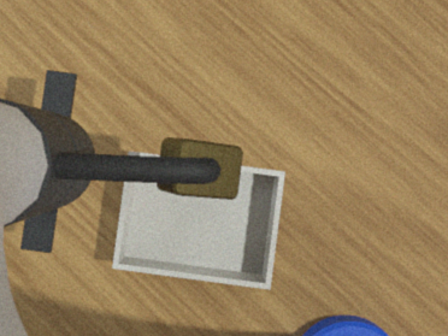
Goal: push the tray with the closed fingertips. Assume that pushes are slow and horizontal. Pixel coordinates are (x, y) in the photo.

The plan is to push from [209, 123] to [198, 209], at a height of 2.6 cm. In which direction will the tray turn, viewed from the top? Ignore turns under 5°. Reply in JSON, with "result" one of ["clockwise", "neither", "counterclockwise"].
{"result": "neither"}
